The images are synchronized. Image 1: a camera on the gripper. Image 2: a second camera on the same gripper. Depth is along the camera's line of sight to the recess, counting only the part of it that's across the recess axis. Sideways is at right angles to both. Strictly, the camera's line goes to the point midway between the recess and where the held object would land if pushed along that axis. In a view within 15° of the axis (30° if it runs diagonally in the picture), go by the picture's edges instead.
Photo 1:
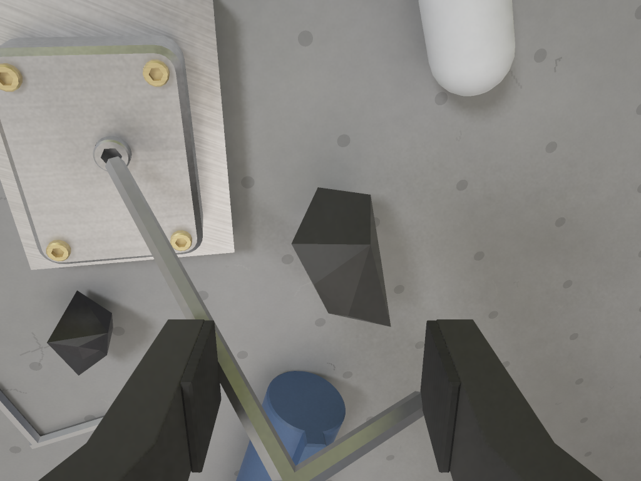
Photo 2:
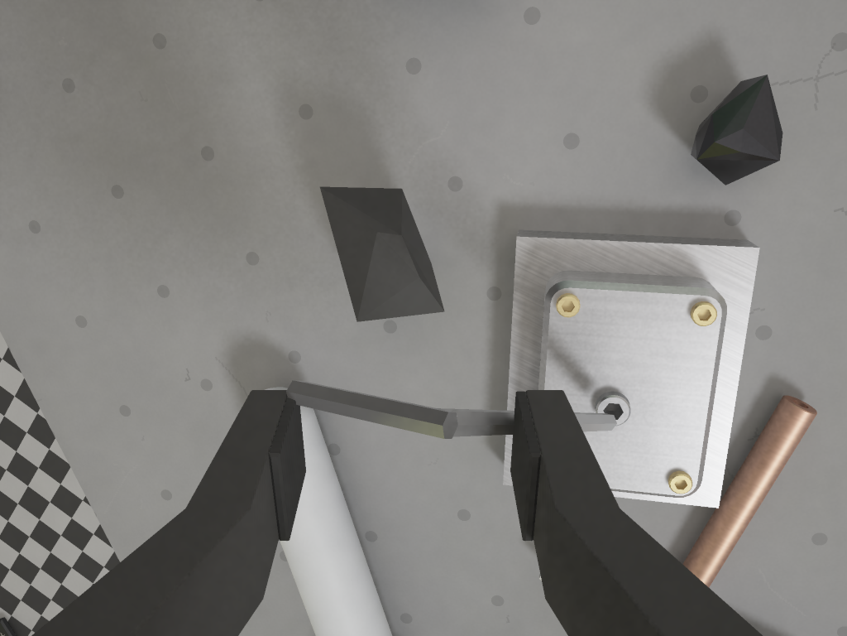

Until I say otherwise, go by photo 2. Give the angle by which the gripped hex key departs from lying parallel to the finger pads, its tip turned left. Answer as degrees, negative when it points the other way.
-32
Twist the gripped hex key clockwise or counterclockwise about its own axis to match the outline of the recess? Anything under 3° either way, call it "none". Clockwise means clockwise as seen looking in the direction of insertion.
none
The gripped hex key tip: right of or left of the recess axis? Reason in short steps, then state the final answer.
Tip at [608, 421], recess at [613, 411]
Gap along the axis ≈ 5.0 mm
Pushed straight in, it lands at [607, 413]
Its miss has a component of 6.5 px left
Scale that way ≈ 4.32 px/mm
Offset = 6.5 / 4.32 = 1.5 mm
Final answer: left
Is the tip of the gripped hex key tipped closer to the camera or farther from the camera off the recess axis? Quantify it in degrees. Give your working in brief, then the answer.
Tip at [608, 421]
50 mm back along its center line: [518, 422]
If it were straight, that would be at [631, 552]
The difference has a component of 119.3 px closer to the camera
At about 5.44 px/mm, that's 119.3 / 5.44 = 21.9 mm
Its rear end leans asin(21.9 / 50) = 26° that way, so its tip points farther from the camera
Final answer: 26° farther
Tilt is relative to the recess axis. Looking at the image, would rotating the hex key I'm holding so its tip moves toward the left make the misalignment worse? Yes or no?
No
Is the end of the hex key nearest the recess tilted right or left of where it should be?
right
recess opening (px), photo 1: [111, 157]
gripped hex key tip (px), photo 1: [114, 163]
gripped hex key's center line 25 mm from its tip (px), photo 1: [158, 243]
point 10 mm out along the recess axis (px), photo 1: [104, 175]
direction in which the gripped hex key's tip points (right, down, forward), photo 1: [-0.53, -0.71, 0.46]
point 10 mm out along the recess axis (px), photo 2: [616, 429]
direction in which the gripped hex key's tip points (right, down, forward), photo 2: [0.53, 0.13, 0.84]
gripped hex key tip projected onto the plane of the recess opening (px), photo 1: [117, 154]
